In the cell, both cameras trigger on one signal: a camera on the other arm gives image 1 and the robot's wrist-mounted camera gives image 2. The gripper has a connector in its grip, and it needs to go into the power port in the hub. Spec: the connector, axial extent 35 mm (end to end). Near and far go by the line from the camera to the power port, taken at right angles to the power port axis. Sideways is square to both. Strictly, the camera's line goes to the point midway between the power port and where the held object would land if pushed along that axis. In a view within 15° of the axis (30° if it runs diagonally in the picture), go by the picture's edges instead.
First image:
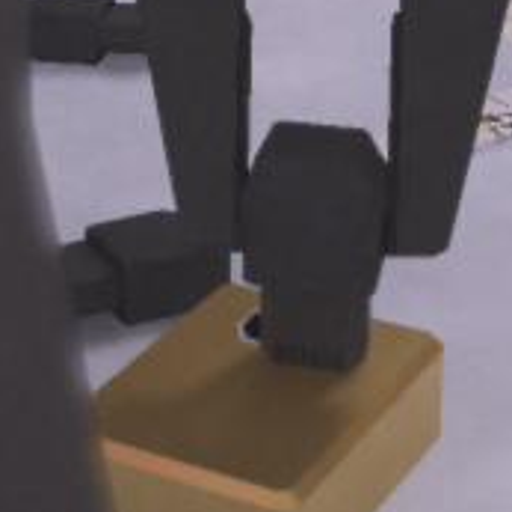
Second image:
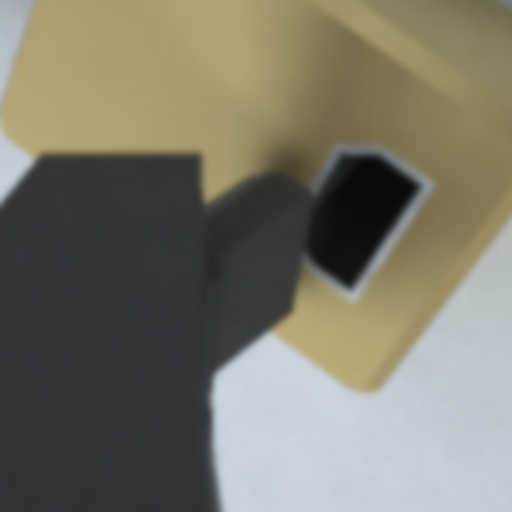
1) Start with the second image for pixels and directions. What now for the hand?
Tilt the connector's tail end 8 deg right and 6 deg toward the camera, pivoting on its leading end. Twist it 17 deg clockwise, as seen from its tail end. Move the connector 4.2 mm right and 7.0 mm toward the camera. Then slide it straight in.
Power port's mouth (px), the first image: [290, 334]
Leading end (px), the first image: [313, 352]
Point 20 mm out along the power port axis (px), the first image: [291, 209]
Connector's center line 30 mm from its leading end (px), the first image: [316, 175]
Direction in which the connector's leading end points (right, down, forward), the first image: [0.04, 0.79, 0.61]
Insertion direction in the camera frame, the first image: [0.03, 0.89, 0.46]
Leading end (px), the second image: [274, 235]
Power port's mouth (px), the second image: [351, 216]
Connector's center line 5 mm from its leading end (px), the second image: [241, 259]
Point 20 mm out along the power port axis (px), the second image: [250, 331]
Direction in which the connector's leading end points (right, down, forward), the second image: [0.60, -0.44, 0.66]
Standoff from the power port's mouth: 1.4 mm
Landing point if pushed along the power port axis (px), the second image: [280, 228]
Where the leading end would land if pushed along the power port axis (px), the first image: [313, 361]

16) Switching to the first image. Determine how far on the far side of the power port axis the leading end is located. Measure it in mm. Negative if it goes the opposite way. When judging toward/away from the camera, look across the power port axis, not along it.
-7.5

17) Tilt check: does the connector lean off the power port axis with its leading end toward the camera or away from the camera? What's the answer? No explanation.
Away
